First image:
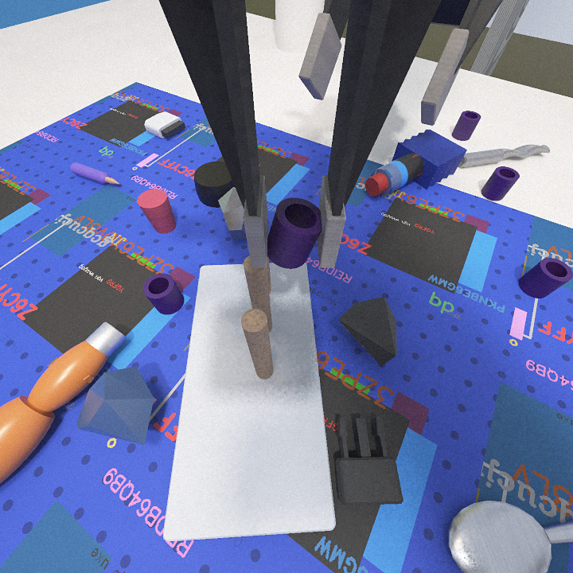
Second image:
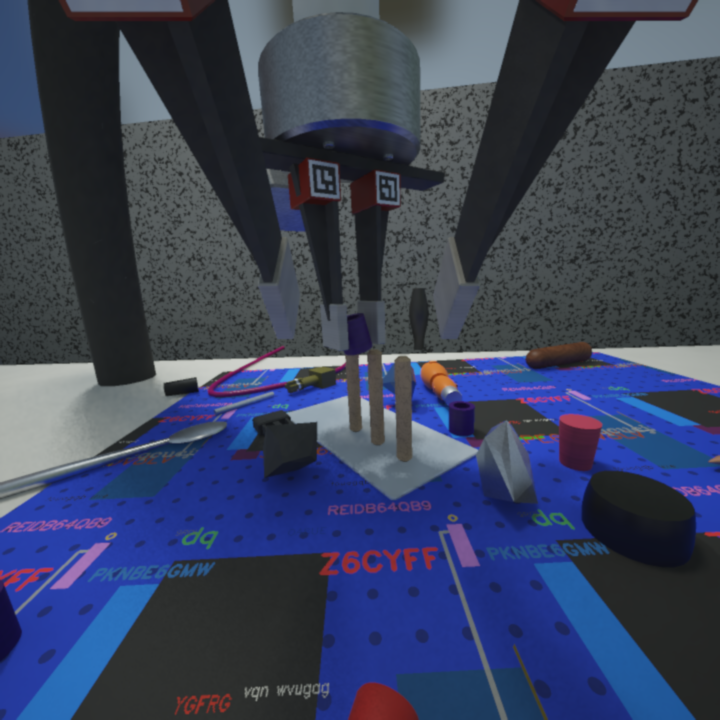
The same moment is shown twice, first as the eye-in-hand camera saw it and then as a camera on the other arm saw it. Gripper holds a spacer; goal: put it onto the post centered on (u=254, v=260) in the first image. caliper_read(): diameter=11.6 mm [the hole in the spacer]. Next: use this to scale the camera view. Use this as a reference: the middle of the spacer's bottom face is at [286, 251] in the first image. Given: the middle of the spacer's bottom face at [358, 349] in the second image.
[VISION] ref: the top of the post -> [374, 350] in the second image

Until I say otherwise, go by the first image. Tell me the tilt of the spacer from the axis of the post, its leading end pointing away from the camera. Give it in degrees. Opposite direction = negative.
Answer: 2

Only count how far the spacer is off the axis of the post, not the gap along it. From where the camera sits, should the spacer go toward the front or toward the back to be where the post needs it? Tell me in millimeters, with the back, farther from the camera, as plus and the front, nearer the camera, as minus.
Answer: -1.4 mm

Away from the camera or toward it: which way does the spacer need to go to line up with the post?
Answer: toward
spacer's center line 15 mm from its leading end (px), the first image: [296, 225]
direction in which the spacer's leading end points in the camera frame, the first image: [-0.25, 0.51, 0.82]
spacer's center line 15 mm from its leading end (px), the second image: [351, 326]
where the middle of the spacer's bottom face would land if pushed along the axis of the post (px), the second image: [358, 354]
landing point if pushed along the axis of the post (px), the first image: [286, 255]

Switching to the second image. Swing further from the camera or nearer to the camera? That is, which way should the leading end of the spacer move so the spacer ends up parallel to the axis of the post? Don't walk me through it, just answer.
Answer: nearer

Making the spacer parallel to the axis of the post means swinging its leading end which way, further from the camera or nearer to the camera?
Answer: nearer

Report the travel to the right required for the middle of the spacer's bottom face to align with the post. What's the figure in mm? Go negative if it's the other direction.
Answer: 9.6

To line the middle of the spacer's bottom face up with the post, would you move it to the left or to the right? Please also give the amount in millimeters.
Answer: right, 9.6 mm
